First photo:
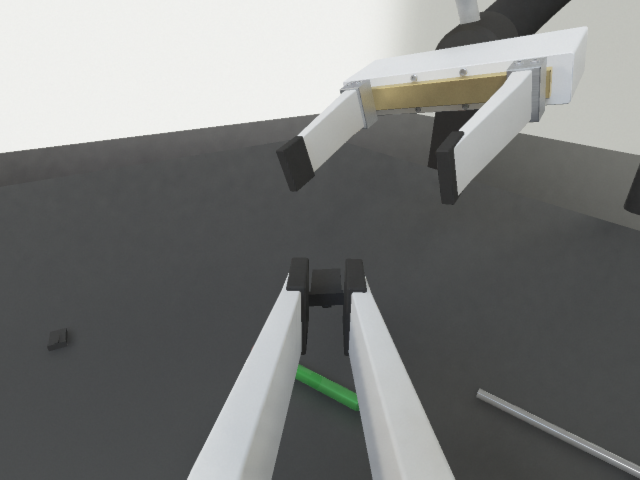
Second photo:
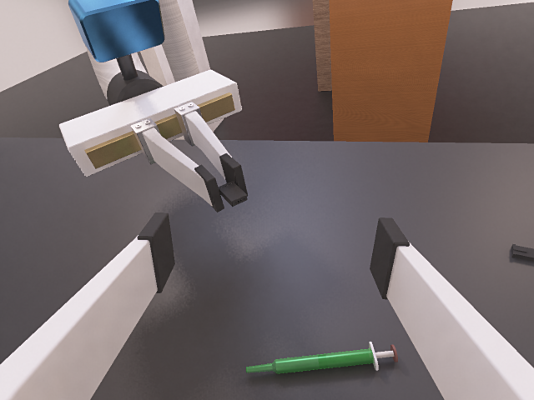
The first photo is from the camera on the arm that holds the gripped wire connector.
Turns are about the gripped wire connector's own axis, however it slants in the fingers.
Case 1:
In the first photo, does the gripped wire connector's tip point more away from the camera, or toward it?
Away
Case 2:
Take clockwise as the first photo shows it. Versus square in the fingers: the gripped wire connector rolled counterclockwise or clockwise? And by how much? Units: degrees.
Counterclockwise, 5°
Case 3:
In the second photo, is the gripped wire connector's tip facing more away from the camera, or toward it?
Toward
